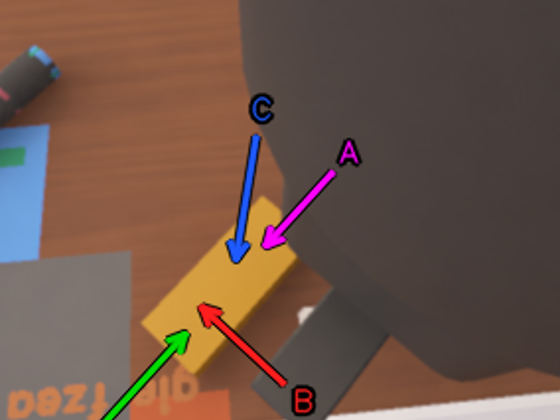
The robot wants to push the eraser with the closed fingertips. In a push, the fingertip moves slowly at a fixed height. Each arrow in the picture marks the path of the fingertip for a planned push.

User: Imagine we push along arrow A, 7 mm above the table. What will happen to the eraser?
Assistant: It slides along with almost no turn.
